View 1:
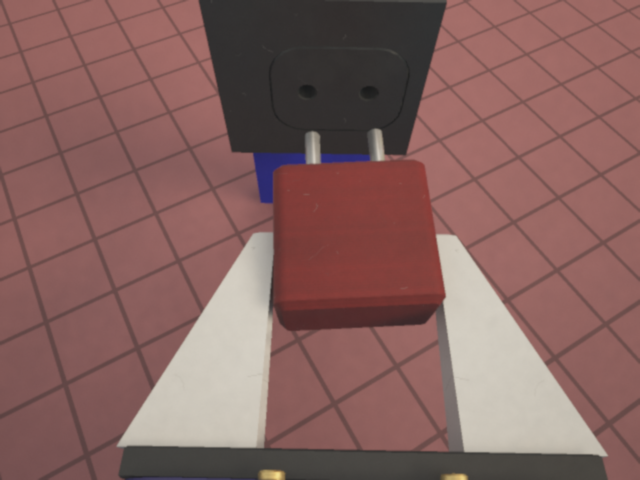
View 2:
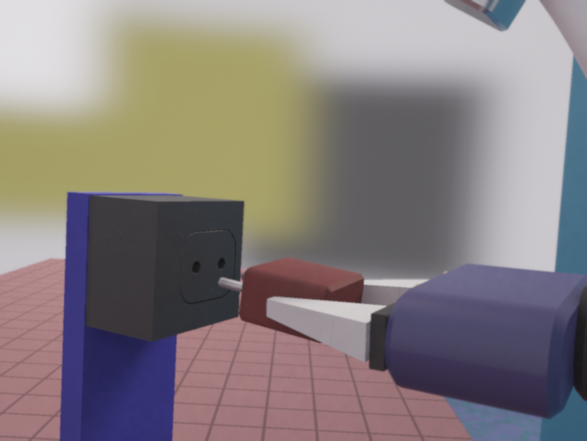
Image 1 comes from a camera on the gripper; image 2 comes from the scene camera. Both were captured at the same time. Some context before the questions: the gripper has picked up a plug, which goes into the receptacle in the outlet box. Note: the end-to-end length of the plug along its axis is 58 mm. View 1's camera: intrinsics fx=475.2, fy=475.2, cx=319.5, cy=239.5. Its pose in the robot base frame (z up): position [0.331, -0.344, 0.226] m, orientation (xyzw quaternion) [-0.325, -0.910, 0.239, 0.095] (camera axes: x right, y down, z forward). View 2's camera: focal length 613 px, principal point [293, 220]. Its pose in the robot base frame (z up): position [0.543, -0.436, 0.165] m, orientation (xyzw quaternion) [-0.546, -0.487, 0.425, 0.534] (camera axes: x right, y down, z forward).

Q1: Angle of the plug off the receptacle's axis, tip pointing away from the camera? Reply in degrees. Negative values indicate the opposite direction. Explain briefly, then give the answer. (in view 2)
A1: If it were straight, the plug would be seen about 55° from end-on
It's seen about 59° from end-on
Its tail end leans 59 - 55 = 4° farther from the camera, so its tip points closer to the camera
So: -4

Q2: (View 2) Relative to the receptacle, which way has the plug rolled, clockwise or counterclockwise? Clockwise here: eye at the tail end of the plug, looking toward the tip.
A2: Counterclockwise

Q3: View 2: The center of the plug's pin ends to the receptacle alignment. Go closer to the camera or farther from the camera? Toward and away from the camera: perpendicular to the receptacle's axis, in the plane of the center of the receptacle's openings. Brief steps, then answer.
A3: View 2: tip at [231, 278], receptacle at [209, 265]
View 1: tip at [343, 133], receptacle at [338, 93]
Let g be the gap along the axis, d the offset away from view 2's camera, and s the offset downward in view 2
s ≈ 4.3 mm
In view 2 it looks 11.2 mm out along the axis: 0.8 g + 0.61 d - 0.01 s = 11.2
In view 1 it looks 1.3 mm across the axis (right is positive): 0.97 d - 0.26 s = 1.3
Solving: g = 12.2 mm, d = 2.5 mm
So: Closer

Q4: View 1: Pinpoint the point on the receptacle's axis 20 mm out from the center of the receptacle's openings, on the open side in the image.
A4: [338, 142]

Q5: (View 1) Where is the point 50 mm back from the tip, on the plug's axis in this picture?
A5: [355, 289]

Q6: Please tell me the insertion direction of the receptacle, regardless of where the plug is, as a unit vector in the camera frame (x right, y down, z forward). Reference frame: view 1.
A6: [0.01, -0.87, 0.50]

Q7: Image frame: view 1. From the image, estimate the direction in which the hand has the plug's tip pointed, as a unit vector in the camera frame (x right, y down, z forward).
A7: [-0.05, -0.91, 0.42]

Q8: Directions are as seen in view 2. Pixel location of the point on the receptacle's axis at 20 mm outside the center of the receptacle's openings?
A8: [244, 271]

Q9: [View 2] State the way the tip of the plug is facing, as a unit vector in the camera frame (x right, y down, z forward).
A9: [-0.88, -0.17, 0.44]

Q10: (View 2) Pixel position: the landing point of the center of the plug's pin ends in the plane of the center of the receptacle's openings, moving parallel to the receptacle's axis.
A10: [211, 275]

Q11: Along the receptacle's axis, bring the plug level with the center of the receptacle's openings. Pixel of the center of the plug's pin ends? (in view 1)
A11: [342, 104]

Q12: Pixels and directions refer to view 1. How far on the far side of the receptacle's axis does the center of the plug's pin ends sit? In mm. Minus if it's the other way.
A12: +4.8

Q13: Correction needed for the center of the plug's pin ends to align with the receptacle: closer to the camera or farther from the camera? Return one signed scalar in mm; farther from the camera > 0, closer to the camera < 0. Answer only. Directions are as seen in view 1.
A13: -4.8
